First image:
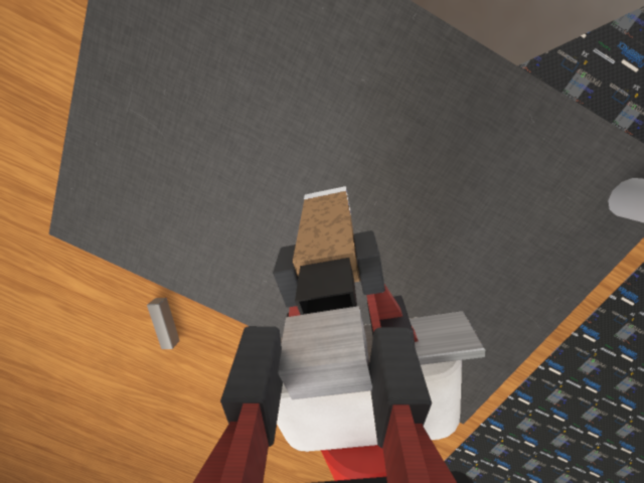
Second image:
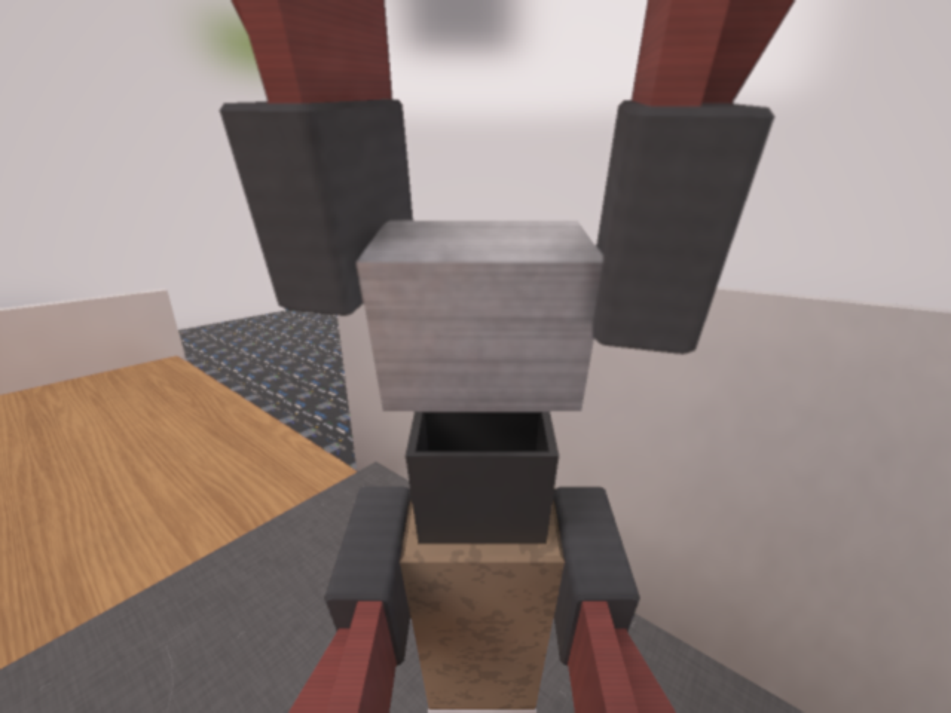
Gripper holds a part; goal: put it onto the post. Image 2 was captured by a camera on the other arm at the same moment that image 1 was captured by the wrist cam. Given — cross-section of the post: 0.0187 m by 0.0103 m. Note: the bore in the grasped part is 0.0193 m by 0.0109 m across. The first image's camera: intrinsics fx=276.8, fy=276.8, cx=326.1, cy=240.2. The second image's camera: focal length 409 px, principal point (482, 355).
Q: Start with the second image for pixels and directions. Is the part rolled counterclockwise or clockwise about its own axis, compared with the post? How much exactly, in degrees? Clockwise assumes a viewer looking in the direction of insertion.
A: 0 deg
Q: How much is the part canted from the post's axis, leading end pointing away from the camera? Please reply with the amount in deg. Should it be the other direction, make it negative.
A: 0
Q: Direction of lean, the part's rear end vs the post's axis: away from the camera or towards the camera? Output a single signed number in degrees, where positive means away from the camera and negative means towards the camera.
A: 0
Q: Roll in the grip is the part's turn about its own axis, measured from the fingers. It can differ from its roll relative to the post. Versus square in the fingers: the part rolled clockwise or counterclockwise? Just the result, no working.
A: counterclockwise
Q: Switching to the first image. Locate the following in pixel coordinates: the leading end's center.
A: (326, 326)
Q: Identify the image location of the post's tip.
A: (327, 307)
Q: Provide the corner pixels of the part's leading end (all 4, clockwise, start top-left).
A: (286, 316), (359, 305), (365, 335), (298, 345)
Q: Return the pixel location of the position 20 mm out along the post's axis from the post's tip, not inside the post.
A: (326, 363)
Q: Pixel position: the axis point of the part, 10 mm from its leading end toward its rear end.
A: (326, 355)
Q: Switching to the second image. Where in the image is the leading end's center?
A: (482, 378)
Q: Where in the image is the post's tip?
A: (482, 426)
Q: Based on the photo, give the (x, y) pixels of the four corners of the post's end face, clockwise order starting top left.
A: (416, 401), (548, 401), (559, 455), (404, 455)
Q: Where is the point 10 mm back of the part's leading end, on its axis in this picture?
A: (482, 303)
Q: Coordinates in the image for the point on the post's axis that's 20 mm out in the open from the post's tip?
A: (482, 284)
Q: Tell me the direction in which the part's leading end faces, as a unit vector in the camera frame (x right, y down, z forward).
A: [0.00, 0.84, 0.55]
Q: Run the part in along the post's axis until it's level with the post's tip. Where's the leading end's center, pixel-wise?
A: (482, 425)
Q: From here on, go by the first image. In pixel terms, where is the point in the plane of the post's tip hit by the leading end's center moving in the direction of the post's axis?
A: (327, 307)
